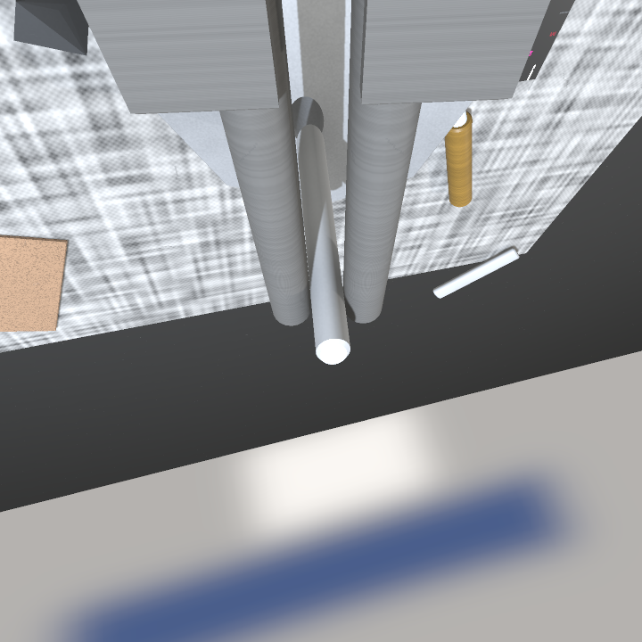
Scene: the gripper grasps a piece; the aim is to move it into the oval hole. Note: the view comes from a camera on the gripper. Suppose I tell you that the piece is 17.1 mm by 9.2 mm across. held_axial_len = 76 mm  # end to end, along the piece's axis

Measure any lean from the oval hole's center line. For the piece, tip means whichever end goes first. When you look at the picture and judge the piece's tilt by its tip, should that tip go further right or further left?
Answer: The tip should go further right.
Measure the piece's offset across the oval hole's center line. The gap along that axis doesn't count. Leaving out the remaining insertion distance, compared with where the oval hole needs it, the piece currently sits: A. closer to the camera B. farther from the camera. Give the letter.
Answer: B
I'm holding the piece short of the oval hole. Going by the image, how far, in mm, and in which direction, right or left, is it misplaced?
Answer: 1.2 mm, right
